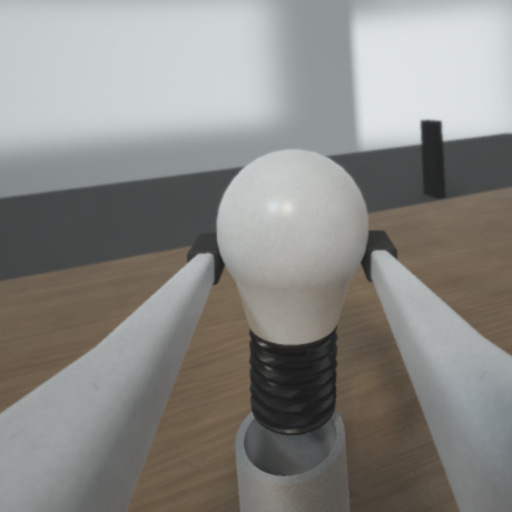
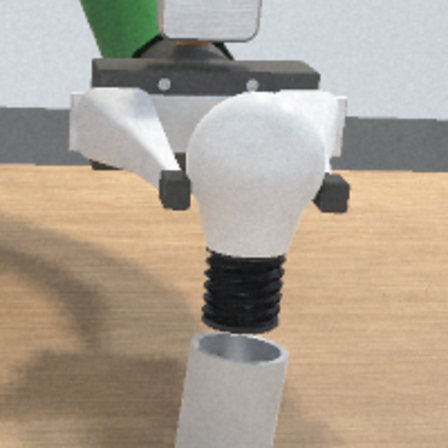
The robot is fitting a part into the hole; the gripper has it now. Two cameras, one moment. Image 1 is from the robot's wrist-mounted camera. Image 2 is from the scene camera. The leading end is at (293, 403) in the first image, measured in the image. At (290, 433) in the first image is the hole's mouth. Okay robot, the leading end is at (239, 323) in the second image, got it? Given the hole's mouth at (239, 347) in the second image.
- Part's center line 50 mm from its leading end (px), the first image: (293, 237)
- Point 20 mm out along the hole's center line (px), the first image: (285, 368)
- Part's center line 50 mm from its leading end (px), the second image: (253, 173)
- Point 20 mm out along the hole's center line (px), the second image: (249, 290)
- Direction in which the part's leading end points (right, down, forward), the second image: [-0.01, 0.93, 0.37]
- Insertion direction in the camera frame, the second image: [-0.07, 0.93, 0.37]
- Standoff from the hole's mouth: 9 mm
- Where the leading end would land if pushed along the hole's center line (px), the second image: (235, 347)
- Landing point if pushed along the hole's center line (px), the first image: (295, 431)
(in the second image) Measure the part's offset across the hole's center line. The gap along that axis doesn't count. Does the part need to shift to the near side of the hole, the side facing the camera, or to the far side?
far
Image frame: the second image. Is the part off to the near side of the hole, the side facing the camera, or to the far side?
near
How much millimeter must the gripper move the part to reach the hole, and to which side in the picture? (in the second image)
1 mm to the right
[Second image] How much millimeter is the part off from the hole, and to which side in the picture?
1 mm to the left
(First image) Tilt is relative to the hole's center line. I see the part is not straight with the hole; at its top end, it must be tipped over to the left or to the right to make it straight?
It must be tipped to the left.
